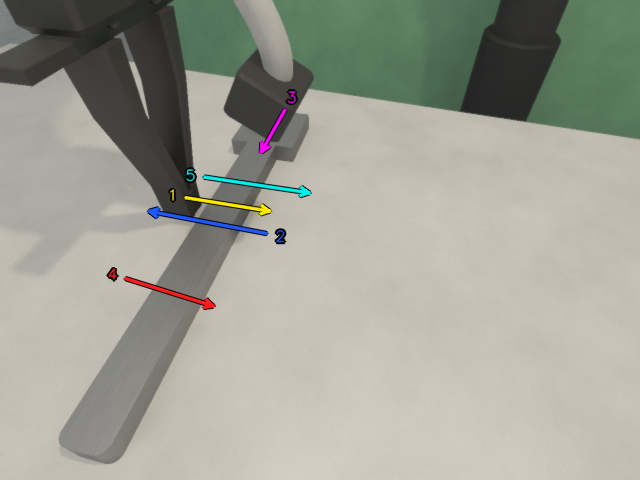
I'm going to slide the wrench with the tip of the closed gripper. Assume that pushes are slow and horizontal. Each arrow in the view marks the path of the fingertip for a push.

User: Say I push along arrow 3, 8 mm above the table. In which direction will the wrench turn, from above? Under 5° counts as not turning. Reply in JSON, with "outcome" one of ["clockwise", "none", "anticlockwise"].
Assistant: {"outcome": "none"}
